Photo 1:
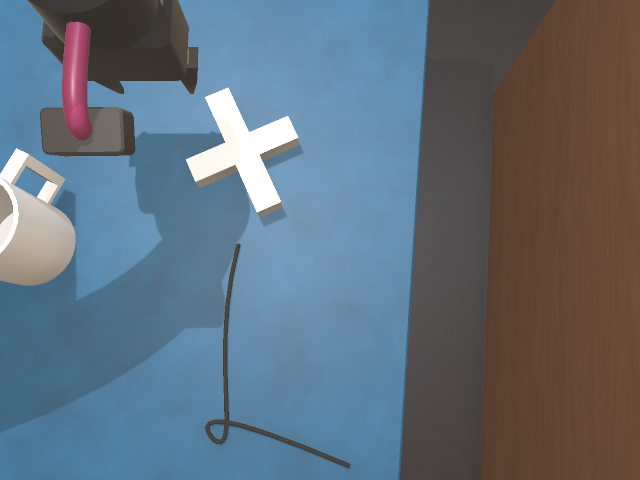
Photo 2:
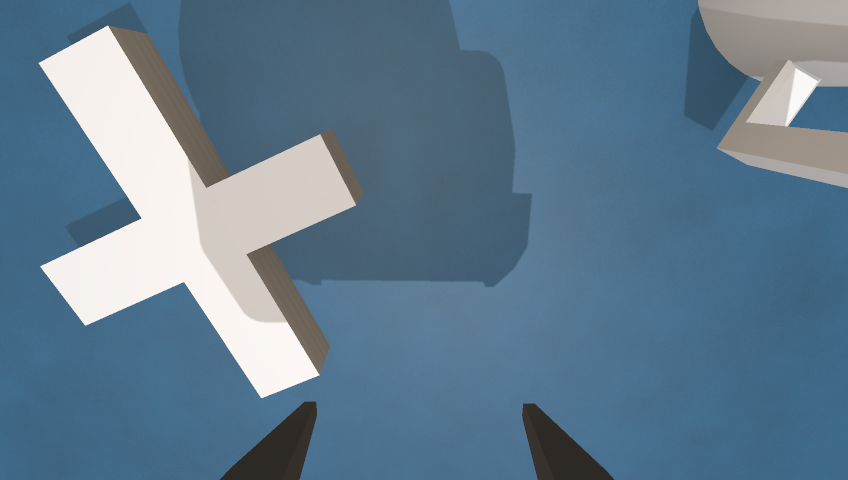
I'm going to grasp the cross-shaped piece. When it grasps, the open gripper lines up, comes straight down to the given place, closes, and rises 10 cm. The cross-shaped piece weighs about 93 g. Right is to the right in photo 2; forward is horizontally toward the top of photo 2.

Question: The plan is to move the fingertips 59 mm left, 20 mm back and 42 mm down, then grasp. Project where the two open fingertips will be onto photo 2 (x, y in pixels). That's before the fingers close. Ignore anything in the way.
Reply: [193, 380] and [348, 381]

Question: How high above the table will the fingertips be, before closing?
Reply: 9 mm

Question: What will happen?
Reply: A finger catches its edge, and pushes it aside.
